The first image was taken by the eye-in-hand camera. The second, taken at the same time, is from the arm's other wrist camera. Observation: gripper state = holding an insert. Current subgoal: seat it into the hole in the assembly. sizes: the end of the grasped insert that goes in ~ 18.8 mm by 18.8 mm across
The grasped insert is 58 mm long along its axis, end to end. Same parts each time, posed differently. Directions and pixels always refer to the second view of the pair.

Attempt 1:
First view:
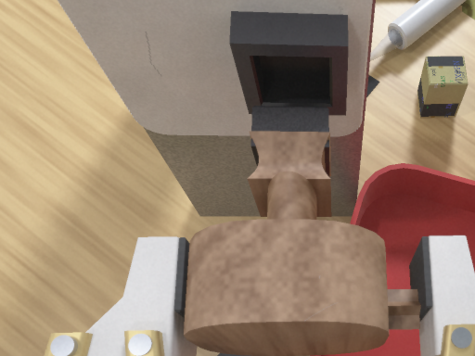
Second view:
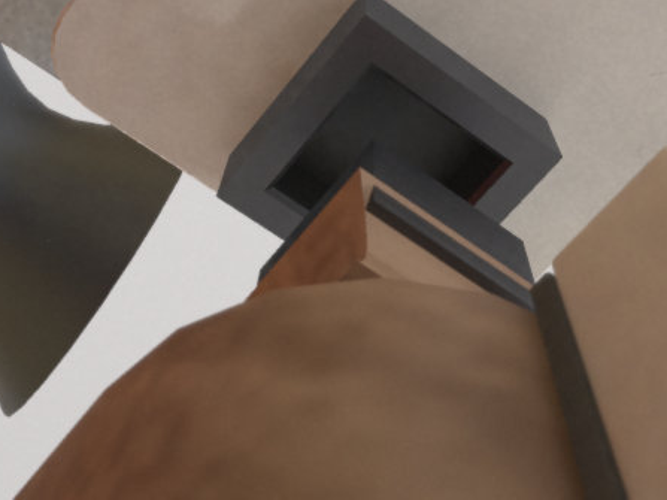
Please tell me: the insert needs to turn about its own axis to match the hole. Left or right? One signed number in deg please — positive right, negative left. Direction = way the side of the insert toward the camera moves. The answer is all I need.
0.0
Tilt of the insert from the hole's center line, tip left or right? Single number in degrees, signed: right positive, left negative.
0.0
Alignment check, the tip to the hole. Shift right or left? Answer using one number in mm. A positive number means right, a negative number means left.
0
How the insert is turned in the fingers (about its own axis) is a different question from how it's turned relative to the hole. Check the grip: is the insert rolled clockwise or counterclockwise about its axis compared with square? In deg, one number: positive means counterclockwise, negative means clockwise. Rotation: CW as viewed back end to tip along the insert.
0.0
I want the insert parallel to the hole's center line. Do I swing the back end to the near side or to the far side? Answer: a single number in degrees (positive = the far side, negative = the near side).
0.0

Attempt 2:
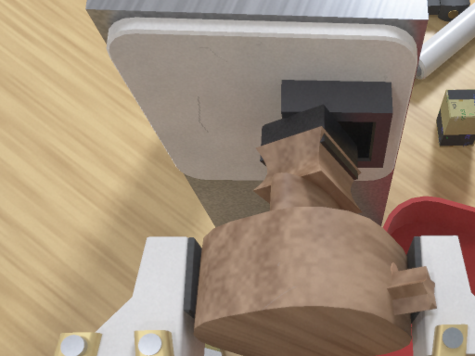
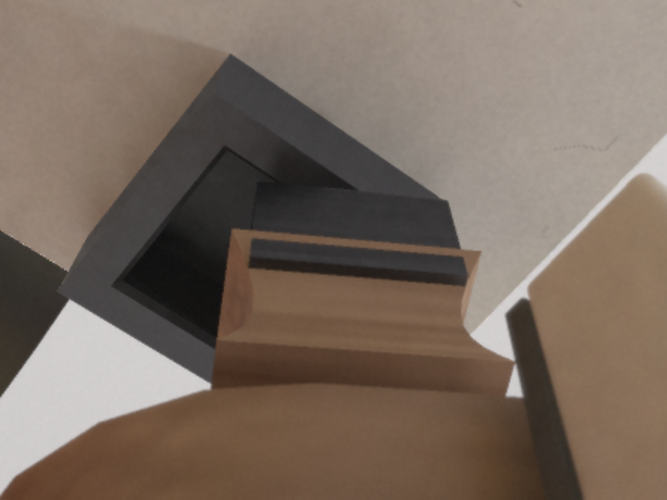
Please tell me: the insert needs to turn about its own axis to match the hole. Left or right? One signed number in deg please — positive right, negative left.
+28.3
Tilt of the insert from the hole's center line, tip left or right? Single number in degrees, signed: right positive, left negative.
-4.7
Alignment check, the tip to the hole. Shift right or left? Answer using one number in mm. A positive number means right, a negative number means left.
-9
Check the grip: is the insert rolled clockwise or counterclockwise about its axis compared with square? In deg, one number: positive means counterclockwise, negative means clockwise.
+28.2
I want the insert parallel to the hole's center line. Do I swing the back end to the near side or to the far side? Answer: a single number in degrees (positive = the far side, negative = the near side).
-1.9
